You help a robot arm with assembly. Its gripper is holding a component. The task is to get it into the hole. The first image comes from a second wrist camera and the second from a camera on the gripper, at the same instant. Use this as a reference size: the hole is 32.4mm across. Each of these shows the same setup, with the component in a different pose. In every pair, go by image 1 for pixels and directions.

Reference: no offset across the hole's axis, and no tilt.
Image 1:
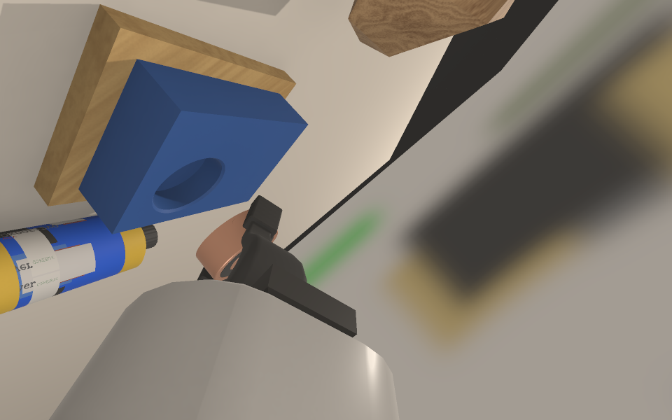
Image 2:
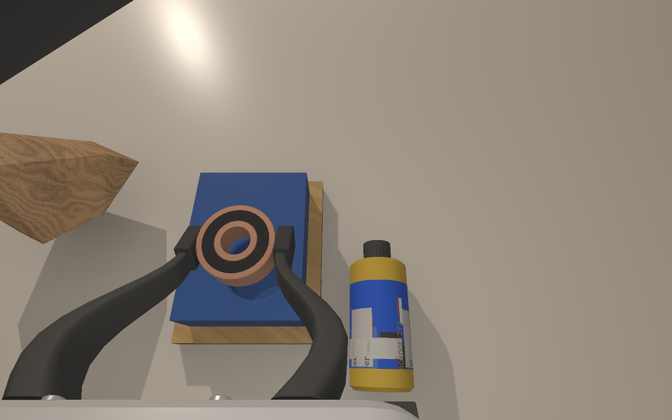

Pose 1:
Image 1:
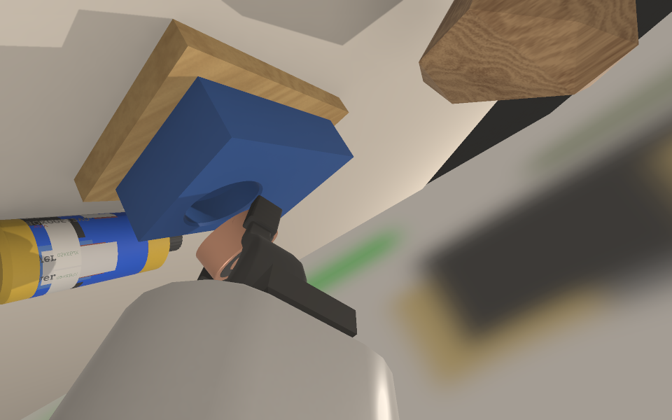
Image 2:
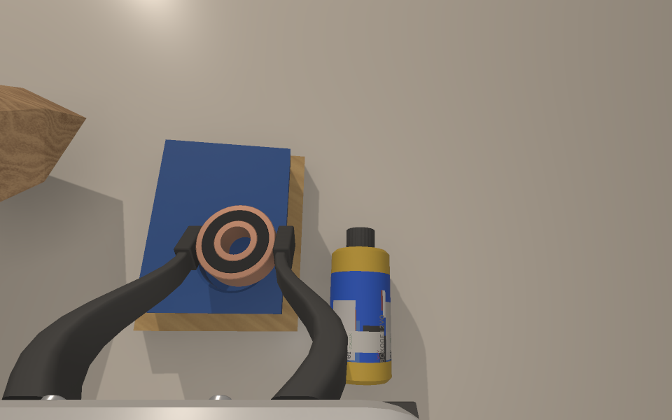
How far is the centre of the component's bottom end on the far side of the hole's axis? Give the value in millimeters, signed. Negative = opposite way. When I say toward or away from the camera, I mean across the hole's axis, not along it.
4.3

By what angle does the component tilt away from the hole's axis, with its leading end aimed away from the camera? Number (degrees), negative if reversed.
-0.2

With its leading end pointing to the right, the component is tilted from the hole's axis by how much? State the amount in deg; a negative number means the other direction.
-11.3

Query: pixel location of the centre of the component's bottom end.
(230, 233)

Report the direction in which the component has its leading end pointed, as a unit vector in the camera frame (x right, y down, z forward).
[-0.66, -0.74, 0.15]

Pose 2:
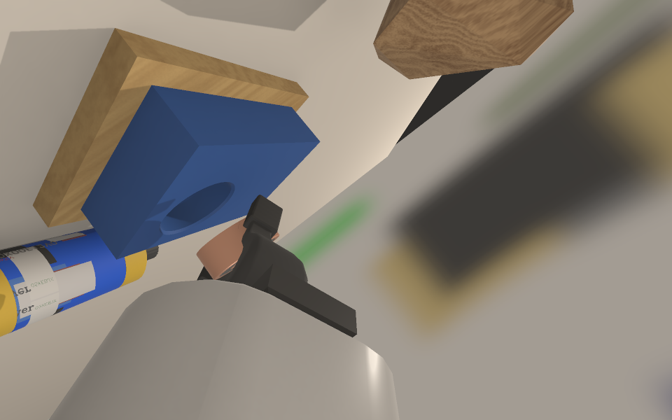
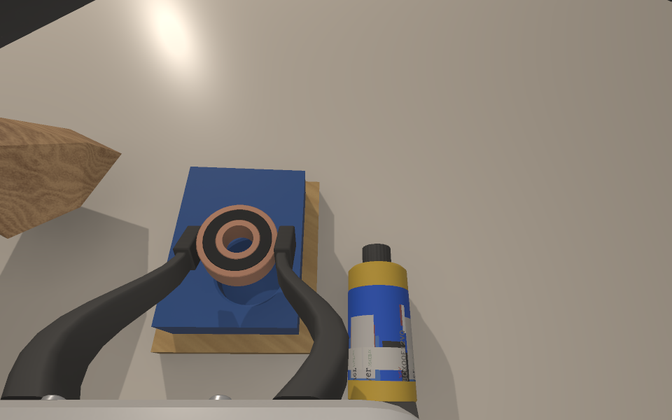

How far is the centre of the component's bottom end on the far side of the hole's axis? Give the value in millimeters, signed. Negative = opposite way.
1.4

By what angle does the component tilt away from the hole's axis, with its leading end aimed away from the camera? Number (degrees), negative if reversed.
-4.8

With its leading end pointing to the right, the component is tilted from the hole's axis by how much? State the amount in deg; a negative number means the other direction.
2.2

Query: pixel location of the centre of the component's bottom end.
(231, 233)

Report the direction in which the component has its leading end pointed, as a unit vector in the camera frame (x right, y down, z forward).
[-0.58, -0.81, 0.03]

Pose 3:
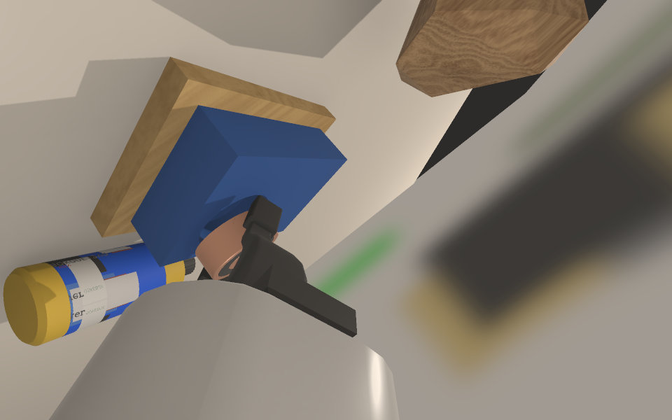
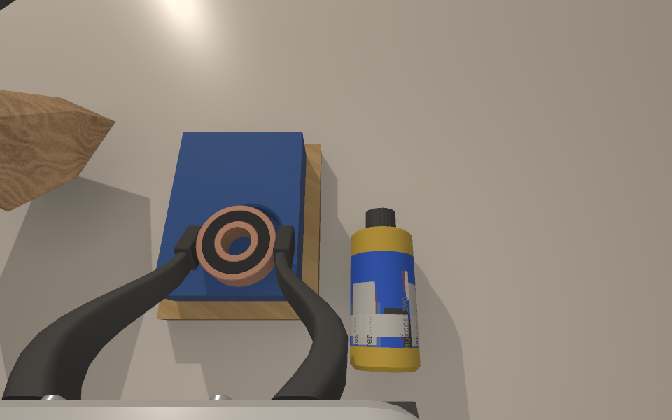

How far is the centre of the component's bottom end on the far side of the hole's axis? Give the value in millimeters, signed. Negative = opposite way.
-5.3

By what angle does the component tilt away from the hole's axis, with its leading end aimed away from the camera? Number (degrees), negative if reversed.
-4.2

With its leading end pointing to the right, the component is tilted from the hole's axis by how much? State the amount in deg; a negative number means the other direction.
-0.4

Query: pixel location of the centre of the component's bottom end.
(230, 233)

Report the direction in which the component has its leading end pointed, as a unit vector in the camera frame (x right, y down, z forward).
[-0.62, -0.77, 0.15]

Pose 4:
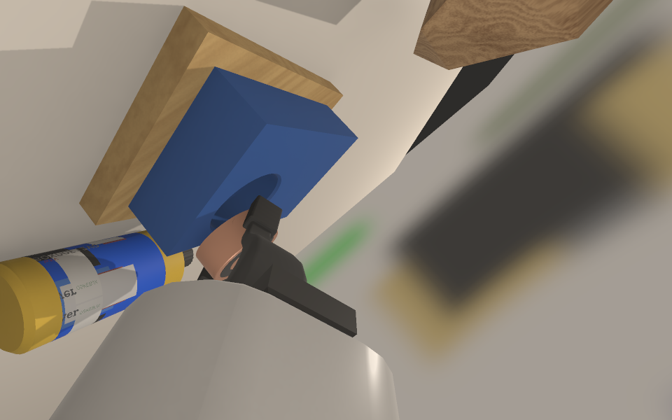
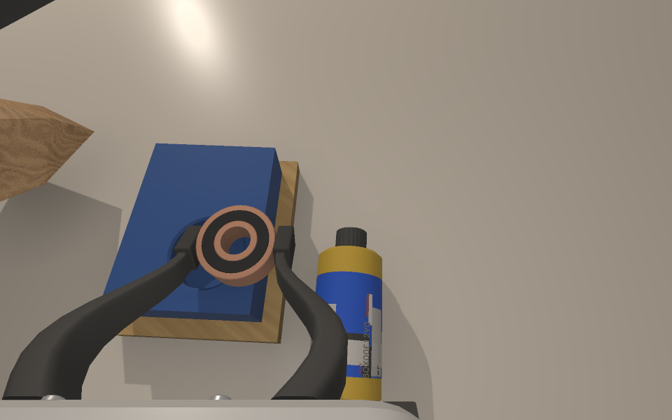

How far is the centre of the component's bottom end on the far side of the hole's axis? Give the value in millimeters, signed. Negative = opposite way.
10.5

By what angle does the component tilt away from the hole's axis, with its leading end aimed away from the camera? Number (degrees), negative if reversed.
0.0

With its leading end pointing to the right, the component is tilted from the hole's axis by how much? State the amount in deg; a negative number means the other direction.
0.0

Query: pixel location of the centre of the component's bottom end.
(230, 233)

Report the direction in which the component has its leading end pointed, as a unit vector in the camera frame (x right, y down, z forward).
[-0.66, -0.74, 0.15]

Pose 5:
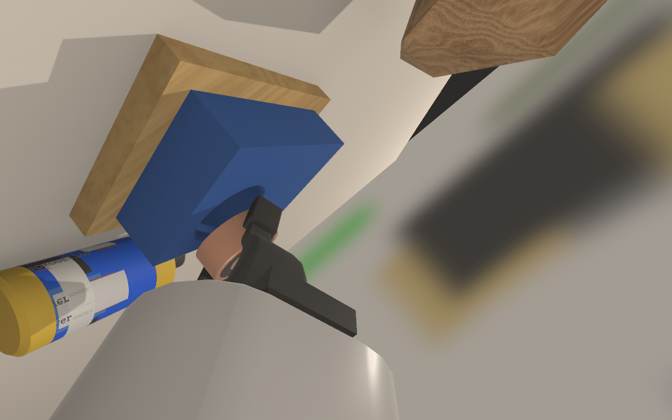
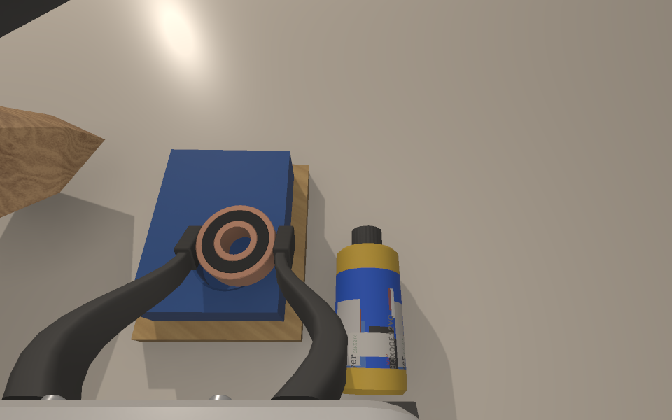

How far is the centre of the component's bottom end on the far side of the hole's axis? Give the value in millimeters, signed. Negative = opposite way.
4.3

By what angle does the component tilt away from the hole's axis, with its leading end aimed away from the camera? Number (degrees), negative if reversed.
1.7

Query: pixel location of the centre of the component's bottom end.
(230, 233)

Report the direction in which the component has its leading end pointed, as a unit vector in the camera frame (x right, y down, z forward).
[-0.66, -0.74, 0.15]
